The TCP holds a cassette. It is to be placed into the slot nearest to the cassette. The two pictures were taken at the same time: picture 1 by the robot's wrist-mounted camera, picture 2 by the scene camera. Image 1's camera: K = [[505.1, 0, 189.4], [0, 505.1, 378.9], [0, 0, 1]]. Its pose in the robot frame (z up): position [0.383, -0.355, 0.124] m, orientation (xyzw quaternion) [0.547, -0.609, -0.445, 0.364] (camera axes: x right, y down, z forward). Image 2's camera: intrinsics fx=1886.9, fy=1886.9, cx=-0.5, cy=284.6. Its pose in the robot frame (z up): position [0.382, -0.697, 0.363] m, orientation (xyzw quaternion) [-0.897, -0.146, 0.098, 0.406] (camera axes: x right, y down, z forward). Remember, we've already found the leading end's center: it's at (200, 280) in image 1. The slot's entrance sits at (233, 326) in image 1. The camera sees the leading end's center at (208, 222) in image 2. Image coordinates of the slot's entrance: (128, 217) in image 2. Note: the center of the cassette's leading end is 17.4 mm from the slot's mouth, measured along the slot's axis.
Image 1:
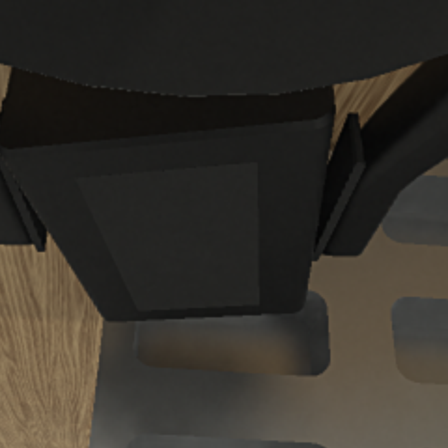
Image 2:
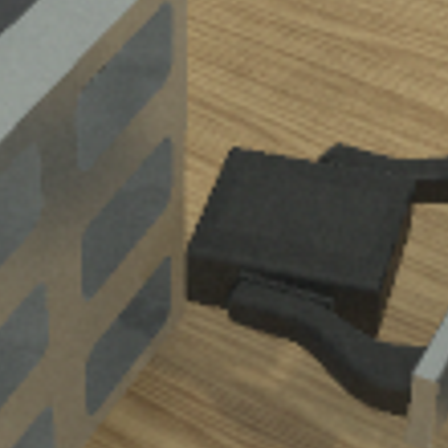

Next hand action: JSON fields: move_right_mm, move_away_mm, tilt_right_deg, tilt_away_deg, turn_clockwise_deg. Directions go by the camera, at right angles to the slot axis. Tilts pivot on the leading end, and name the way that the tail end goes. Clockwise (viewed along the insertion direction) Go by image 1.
{"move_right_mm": 9.5, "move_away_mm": -0.2, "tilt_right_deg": 11, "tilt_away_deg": 1, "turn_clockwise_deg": 2}
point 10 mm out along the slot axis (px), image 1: (239, 307)
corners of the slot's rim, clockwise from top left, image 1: (139, 278), (326, 291), (331, 377), (131, 365)
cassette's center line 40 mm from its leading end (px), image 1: (168, 127)
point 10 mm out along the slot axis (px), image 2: (164, 228)
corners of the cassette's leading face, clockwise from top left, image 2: (230, 145), (229, 197), (184, 302), (185, 249)
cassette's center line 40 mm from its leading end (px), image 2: (368, 252)
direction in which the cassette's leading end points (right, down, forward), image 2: [-0.94, -0.19, 0.29]
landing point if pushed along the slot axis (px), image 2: (145, 202)
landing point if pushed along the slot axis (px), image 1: (195, 317)

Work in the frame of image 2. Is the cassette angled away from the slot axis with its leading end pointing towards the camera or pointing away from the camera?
towards

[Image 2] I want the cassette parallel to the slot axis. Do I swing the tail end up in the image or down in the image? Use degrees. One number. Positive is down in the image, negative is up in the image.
7

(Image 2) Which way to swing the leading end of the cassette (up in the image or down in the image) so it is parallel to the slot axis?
up
